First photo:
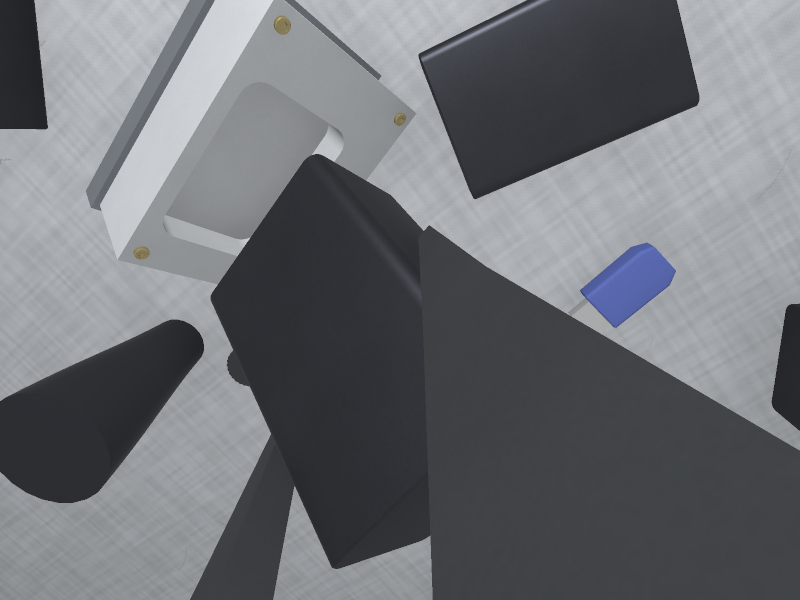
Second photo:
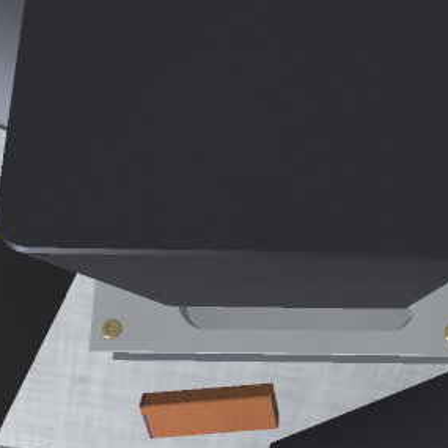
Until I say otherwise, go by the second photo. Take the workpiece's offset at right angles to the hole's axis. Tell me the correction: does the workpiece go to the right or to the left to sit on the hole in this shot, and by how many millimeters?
To the right, 1.3 millimeters

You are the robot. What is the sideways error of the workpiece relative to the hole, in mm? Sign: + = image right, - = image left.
-1.3 mm
